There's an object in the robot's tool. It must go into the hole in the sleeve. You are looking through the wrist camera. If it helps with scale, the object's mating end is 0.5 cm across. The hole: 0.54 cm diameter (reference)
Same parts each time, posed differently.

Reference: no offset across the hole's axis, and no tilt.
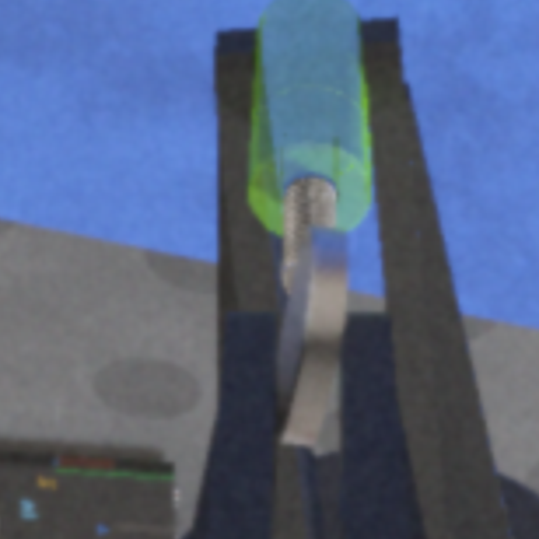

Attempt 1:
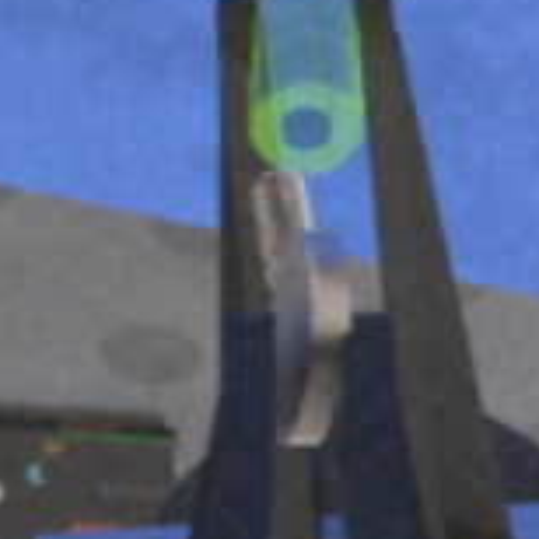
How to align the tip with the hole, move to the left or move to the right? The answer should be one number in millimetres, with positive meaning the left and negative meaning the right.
-2.7

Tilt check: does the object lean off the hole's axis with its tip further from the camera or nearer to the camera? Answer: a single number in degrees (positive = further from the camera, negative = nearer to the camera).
-4

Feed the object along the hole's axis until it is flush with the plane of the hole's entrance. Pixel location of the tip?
(279, 105)

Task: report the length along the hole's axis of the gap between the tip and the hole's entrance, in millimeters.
12.2 mm

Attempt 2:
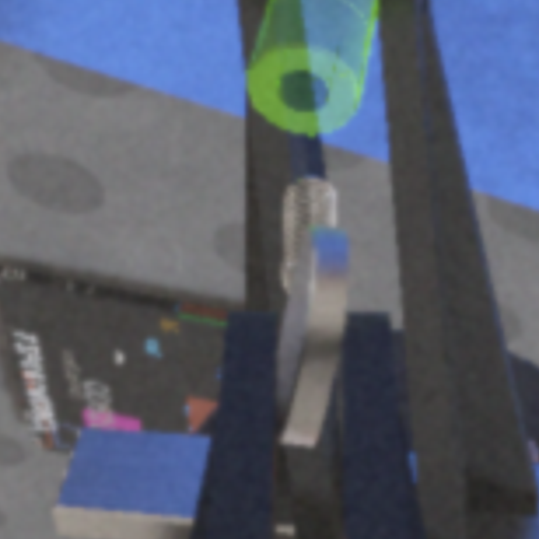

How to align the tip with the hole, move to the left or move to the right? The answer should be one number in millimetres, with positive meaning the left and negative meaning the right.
3.1

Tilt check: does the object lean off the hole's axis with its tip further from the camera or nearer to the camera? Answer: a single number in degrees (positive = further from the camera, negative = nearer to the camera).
6

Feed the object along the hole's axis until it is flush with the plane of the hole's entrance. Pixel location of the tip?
(329, 110)

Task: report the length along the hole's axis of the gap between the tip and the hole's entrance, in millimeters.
12.1 mm

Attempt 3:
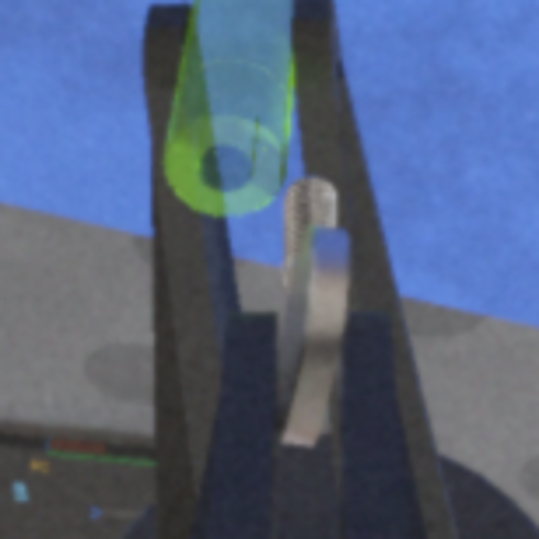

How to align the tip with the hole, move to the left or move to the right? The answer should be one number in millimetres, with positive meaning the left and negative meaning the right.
8.3

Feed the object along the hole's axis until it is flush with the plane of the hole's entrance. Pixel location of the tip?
(310, 194)

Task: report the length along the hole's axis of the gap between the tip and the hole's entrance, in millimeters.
0.2 mm

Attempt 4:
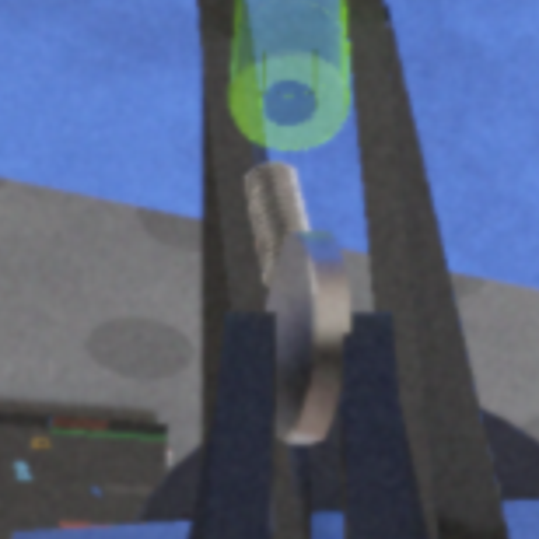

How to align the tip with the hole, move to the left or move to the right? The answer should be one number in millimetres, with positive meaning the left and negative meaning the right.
-1.6

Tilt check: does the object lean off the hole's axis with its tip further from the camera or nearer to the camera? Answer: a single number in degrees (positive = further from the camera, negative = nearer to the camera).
-9

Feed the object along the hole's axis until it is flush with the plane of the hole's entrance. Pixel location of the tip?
(271, 133)

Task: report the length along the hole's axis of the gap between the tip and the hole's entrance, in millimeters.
6.5 mm

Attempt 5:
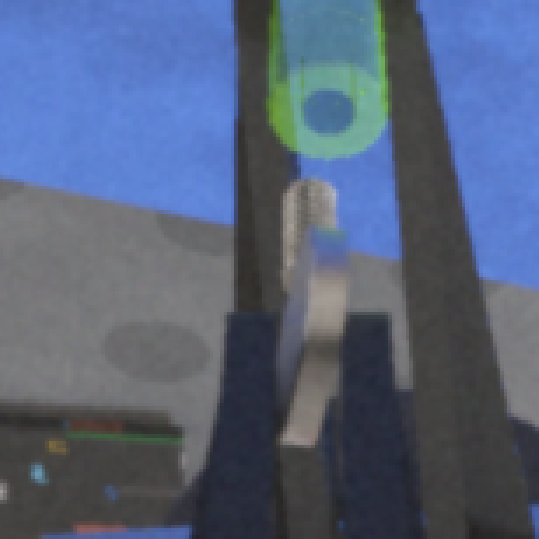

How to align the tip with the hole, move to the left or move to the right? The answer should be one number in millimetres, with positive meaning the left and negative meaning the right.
-1.8

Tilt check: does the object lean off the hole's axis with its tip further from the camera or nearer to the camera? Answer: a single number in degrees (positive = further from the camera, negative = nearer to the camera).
0

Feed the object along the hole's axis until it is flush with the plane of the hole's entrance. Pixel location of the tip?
(310, 151)

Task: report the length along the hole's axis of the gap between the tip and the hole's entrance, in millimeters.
6.6 mm

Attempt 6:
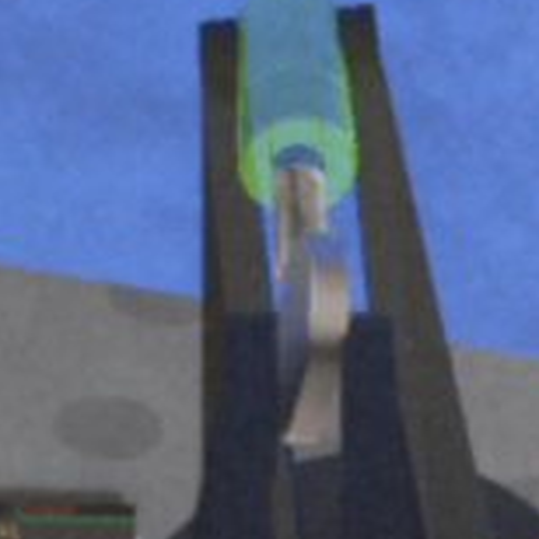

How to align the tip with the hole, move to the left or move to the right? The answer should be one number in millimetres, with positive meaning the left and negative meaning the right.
-0.2

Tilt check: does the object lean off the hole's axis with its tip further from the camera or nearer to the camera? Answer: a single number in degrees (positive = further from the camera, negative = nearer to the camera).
-9

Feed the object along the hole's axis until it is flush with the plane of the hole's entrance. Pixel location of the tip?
(293, 135)

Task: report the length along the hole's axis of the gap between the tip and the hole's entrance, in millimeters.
7.0 mm

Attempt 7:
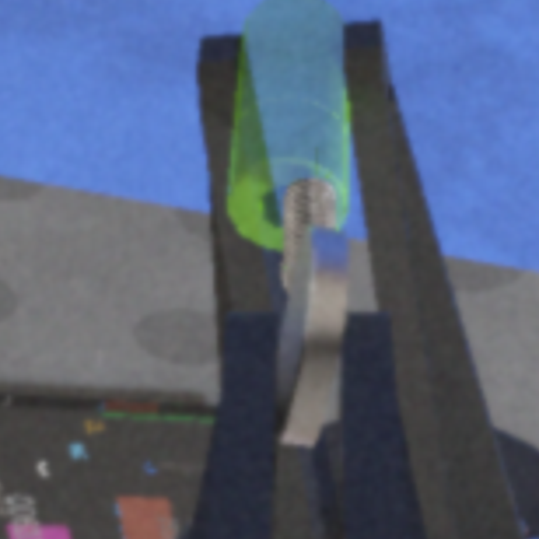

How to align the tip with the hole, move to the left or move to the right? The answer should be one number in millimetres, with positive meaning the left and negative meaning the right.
2.1

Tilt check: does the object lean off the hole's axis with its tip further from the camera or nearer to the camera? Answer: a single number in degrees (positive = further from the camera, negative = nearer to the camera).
3

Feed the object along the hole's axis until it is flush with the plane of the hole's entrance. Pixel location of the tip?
(310, 185)

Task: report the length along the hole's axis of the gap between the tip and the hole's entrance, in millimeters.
1.4 mm
